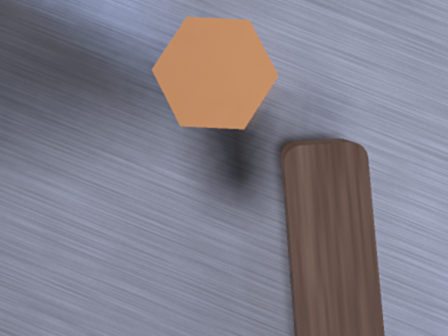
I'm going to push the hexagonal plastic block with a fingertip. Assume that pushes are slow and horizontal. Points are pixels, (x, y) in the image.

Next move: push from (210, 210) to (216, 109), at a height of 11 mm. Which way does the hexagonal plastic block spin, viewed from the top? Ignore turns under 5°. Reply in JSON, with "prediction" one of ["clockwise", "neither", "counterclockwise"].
{"prediction": "neither"}
